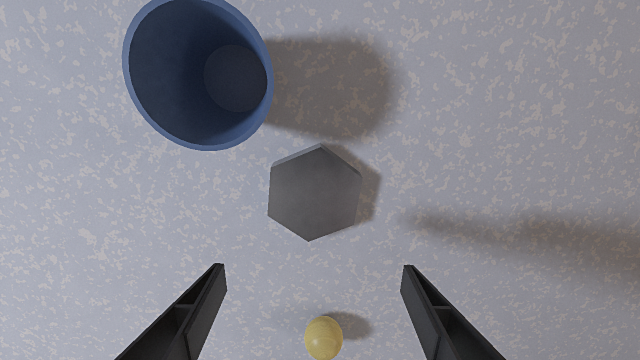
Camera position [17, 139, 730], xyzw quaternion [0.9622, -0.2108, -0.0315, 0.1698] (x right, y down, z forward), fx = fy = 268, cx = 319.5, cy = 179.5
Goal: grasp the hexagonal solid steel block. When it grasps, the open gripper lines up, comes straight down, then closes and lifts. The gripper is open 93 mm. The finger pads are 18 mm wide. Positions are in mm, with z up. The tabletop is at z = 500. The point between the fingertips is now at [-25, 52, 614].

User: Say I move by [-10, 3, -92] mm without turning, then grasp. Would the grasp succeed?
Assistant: No.
